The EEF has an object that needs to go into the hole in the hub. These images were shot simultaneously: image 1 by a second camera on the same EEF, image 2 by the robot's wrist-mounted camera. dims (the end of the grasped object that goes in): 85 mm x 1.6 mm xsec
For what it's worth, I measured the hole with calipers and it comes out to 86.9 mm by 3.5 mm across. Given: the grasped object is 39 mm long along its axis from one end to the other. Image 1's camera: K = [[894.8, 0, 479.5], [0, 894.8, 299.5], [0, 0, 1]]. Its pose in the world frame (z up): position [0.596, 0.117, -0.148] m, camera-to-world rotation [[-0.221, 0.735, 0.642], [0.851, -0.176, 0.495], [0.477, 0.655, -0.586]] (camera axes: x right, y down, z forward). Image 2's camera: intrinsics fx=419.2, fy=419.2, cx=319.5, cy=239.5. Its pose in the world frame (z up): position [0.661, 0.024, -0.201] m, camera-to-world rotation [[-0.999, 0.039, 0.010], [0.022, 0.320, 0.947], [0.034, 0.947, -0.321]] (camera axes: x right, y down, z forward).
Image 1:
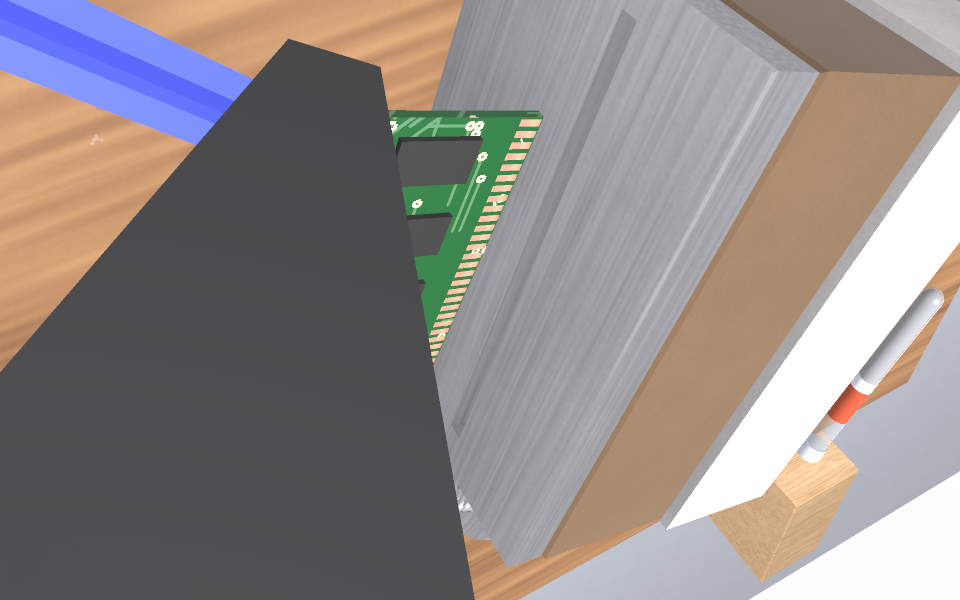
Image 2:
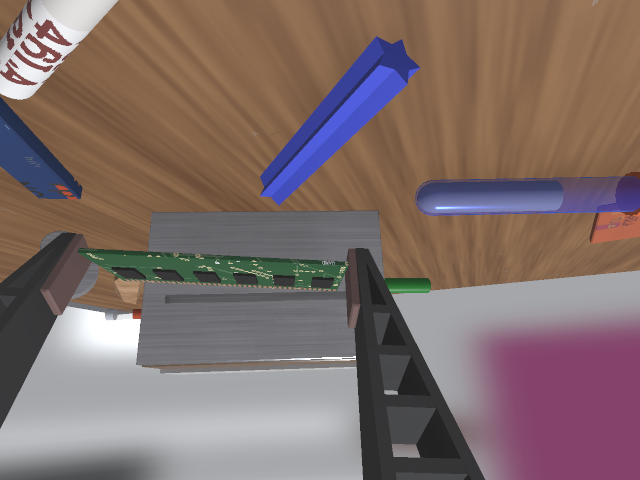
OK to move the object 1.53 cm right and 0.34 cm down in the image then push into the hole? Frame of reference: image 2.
Not yet. Roll the object 4.0° counterclockwise, as seen from its tail end. Then make that move, and push it straight in.
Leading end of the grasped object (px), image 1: (452, 316)
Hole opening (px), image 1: (527, 259)
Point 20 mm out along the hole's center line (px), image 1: (423, 271)
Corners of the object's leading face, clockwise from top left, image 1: (534, 122), (539, 128), (393, 457), (390, 450)
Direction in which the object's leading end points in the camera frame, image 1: [0.83, -0.11, 0.55]
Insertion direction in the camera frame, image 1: [0.83, -0.11, 0.55]
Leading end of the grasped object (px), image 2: (231, 284)
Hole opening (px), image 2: (270, 296)
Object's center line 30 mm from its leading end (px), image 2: (219, 264)
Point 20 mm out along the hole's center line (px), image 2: (267, 286)
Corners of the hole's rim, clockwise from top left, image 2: (166, 294), (371, 290), (372, 298), (165, 303)
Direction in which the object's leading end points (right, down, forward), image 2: [-0.06, 0.32, 0.94]
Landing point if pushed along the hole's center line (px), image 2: (234, 288)
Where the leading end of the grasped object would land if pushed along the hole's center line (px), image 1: (488, 311)
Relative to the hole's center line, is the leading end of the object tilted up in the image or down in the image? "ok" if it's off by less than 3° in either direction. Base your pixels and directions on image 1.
ok
